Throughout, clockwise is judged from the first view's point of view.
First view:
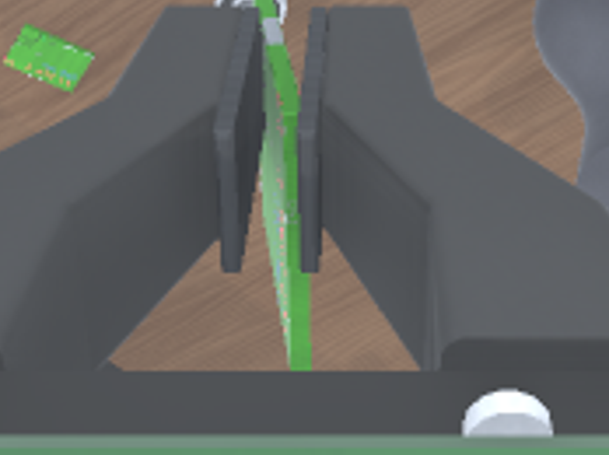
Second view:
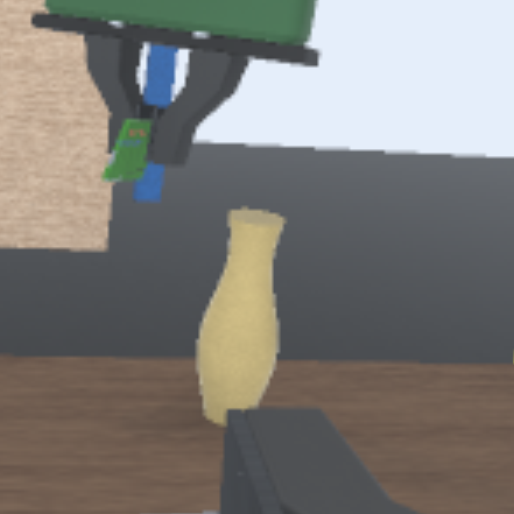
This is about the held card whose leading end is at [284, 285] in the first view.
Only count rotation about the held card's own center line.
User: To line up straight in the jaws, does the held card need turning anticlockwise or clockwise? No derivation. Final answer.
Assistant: clockwise
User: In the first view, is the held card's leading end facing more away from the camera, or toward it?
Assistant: away
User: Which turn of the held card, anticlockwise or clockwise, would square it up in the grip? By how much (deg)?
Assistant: clockwise, 14 deg
